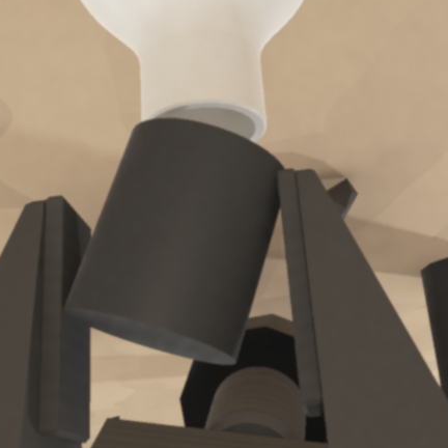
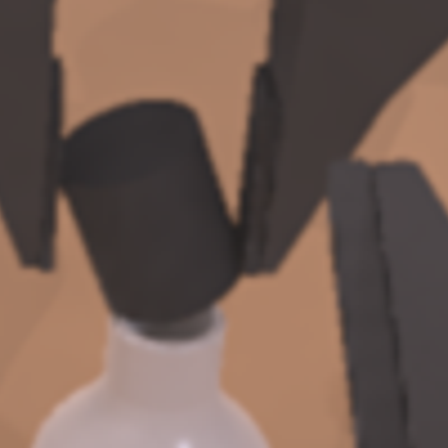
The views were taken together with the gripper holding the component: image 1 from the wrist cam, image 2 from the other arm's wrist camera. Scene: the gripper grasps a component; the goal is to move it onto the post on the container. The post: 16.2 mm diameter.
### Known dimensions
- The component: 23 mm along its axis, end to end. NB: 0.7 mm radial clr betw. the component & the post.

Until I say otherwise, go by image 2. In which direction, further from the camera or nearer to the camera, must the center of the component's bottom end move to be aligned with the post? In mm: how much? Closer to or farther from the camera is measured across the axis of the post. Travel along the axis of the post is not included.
Nearer, 2 mm

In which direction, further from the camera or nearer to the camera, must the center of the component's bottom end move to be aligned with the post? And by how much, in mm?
Nearer, 2 mm

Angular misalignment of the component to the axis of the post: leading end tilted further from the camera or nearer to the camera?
Further

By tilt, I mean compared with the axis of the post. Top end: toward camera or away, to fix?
away

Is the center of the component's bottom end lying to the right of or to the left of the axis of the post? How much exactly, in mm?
0 mm

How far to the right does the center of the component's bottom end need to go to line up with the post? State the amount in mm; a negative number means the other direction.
0
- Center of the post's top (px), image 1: (205, 132)
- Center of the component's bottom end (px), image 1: (210, 156)
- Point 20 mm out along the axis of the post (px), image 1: (214, 280)
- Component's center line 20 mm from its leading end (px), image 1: (159, 309)
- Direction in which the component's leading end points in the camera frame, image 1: [0.26, -0.89, 0.38]
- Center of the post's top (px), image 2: (167, 315)
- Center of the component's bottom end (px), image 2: (174, 279)
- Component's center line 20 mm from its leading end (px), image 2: (133, 161)
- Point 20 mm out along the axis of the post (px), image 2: (180, 192)
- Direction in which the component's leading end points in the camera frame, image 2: [0.25, 0.82, 0.52]
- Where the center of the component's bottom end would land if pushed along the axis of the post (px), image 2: (171, 307)
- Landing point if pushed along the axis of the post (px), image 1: (208, 124)

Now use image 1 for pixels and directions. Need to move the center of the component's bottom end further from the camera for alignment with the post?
Yes

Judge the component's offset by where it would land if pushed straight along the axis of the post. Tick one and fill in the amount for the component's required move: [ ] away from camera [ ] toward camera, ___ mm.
Away from camera, 2 mm
